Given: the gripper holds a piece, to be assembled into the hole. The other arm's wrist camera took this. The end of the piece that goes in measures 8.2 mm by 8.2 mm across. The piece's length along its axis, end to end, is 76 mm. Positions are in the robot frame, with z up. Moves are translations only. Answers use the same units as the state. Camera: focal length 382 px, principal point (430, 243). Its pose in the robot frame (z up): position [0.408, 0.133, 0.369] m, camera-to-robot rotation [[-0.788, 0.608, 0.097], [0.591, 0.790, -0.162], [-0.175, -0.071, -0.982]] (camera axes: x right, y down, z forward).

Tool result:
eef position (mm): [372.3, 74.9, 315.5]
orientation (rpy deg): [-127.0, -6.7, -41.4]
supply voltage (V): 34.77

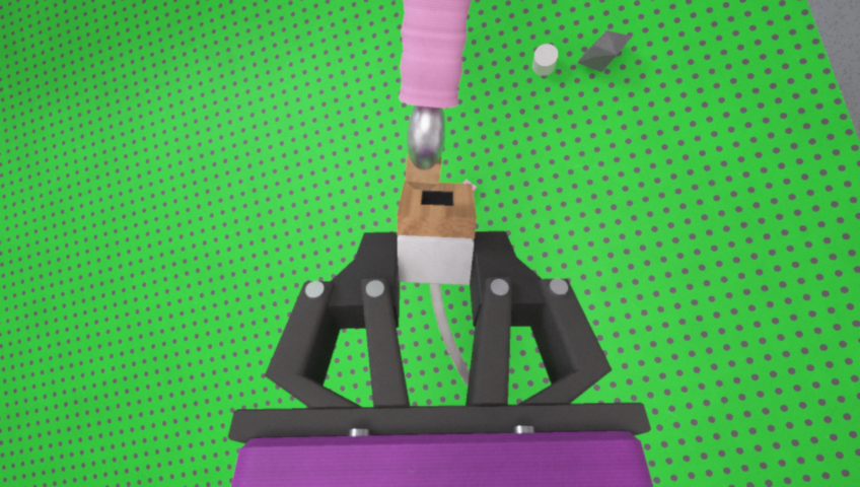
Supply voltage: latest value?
34.77 V

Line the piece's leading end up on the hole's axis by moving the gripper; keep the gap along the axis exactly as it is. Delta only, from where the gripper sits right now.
[-5.6, -2.4, -7.7]
